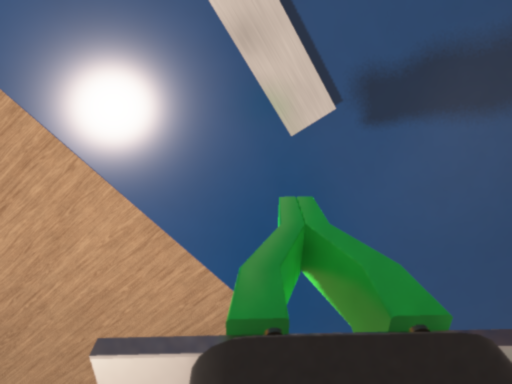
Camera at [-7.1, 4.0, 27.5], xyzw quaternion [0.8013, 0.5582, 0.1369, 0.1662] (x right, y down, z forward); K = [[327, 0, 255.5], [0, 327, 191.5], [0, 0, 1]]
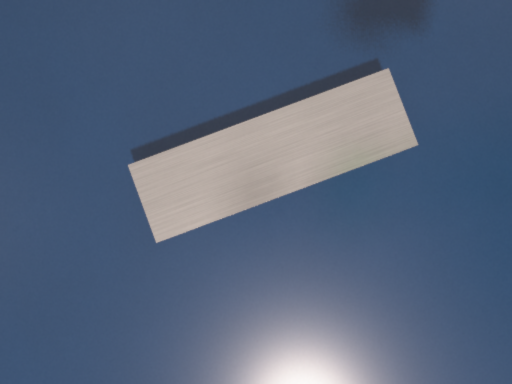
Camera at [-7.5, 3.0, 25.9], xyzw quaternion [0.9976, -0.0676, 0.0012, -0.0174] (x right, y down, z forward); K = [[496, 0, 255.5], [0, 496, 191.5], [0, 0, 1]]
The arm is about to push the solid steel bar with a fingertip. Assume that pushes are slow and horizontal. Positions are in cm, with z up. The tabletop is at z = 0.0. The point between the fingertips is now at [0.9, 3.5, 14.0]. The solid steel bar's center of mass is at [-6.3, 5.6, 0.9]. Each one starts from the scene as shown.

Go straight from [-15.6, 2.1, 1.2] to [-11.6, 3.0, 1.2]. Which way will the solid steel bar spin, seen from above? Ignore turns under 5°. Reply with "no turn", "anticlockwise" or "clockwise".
no turn

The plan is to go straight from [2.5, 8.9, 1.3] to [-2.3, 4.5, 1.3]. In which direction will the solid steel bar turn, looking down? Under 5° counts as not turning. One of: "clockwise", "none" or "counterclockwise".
clockwise

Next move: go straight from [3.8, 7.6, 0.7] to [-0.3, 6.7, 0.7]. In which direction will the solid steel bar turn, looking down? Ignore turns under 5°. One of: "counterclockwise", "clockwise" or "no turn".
no turn
